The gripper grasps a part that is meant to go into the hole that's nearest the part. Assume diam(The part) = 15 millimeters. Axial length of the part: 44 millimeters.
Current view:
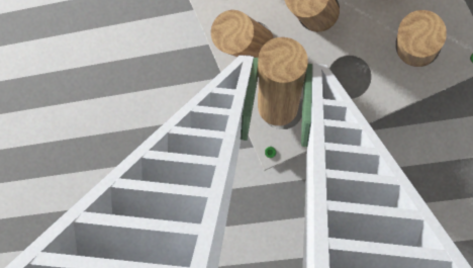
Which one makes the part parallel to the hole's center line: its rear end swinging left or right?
left

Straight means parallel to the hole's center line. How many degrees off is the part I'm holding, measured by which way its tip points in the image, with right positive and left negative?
-13°

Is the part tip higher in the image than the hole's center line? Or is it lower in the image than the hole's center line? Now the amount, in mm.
higher, 0.5 mm

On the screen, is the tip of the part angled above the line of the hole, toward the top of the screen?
No

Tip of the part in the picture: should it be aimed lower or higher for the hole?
higher

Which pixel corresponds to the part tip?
(278, 106)

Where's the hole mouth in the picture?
(282, 108)

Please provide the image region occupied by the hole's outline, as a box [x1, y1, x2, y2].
[261, 86, 303, 129]

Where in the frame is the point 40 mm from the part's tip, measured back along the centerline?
(282, 64)

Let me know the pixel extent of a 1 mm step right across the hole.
2.6

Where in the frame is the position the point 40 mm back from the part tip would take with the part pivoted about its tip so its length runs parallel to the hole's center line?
(251, 104)

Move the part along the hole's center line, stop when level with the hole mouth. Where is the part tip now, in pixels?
(280, 106)
